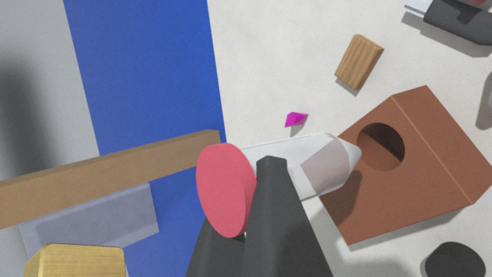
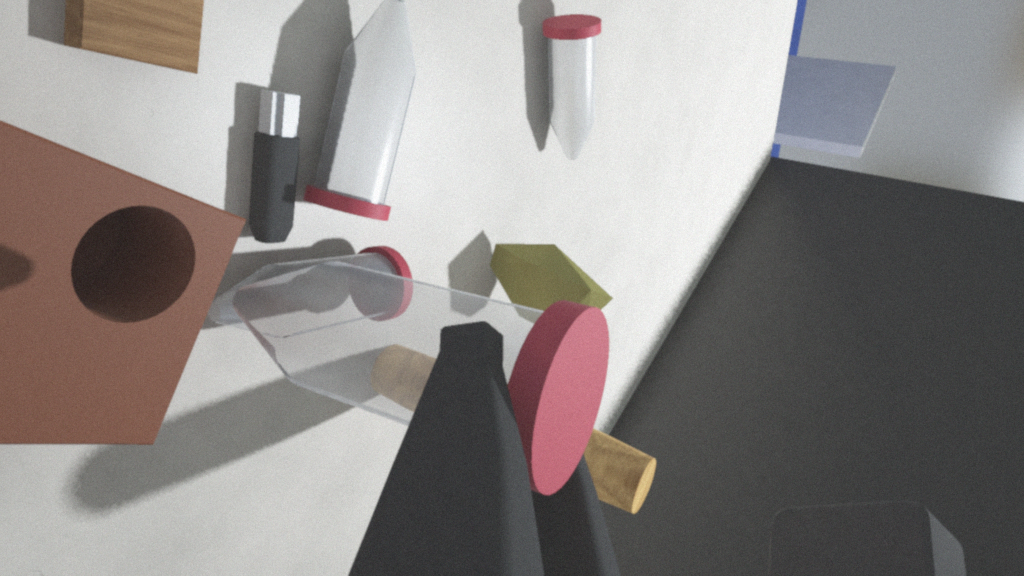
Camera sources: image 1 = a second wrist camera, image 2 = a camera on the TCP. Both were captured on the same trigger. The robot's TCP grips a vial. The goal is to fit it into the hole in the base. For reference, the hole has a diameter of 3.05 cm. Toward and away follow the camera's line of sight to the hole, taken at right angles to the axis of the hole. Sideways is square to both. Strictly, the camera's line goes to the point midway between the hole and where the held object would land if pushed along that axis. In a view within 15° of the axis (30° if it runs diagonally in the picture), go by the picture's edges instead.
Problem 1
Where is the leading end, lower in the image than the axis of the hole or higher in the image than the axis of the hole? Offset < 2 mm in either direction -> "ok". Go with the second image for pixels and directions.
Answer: higher
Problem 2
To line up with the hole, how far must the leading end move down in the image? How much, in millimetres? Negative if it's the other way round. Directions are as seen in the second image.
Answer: 3.2
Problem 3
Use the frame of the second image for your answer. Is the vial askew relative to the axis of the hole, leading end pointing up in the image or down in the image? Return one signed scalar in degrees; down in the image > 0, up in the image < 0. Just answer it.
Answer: 5
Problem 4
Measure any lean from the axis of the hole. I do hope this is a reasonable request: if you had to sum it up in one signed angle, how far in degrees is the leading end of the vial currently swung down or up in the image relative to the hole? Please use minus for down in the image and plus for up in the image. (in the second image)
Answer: -5°
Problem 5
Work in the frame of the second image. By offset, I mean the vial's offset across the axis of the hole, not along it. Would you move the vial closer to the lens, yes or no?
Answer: Yes
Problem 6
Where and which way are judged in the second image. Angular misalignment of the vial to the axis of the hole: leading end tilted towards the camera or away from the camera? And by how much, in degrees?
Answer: towards, 1 degree
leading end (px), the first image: (355, 152)
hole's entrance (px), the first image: (379, 147)
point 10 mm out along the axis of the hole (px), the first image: (370, 151)
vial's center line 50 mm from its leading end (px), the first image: (287, 171)
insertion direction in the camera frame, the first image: [0.78, -0.23, 0.59]
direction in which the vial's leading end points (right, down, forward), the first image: [0.80, -0.14, 0.58]
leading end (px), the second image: (245, 300)
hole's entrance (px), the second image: (138, 265)
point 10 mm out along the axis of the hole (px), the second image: (161, 276)
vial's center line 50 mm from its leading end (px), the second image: (416, 352)
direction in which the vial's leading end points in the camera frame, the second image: [-0.88, -0.20, 0.44]
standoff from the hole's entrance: 32.0 mm
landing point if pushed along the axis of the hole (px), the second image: (166, 264)
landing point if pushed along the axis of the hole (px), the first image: (386, 138)
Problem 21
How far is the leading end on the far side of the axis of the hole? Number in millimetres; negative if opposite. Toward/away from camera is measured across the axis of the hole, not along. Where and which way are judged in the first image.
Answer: -6.8
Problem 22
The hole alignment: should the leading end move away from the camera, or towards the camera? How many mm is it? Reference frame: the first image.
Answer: away, 6.8 mm
